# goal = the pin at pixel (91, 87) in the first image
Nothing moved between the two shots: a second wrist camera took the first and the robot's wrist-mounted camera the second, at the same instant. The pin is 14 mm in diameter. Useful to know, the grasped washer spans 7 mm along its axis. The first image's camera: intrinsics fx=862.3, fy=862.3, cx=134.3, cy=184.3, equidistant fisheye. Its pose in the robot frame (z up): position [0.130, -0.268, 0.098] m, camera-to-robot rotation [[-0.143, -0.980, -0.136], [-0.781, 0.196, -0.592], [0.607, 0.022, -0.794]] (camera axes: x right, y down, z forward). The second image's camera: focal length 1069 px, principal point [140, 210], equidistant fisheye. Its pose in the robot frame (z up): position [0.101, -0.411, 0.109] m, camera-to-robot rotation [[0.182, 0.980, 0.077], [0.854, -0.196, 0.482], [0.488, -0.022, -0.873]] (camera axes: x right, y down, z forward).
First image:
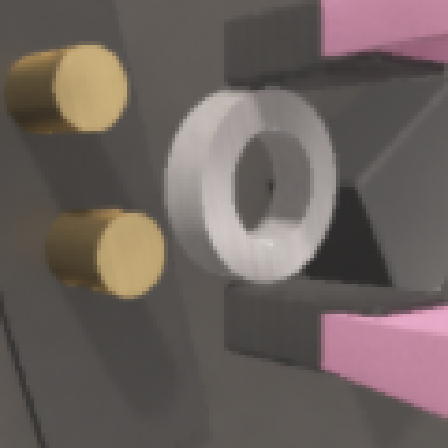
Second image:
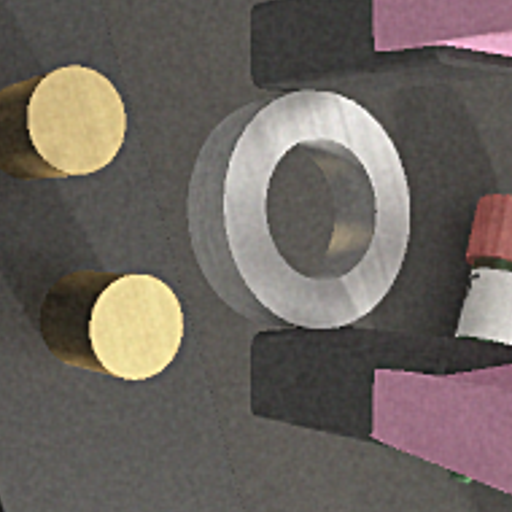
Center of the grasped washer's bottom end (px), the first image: [235, 182]
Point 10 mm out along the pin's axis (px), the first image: [129, 83]
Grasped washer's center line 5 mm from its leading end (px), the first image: [263, 185]
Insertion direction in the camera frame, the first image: [-0.61, -0.02, 0.79]
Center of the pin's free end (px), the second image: [137, 327]
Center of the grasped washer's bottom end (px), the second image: [282, 212]
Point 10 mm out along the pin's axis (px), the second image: [176, 332]
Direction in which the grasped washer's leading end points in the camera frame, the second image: [-0.49, 0.05, 0.87]
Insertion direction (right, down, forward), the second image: [-0.49, 0.02, 0.87]
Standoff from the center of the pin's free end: 32.6 mm
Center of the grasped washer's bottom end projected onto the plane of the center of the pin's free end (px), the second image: [133, 217]
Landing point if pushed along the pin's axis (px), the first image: [92, 178]
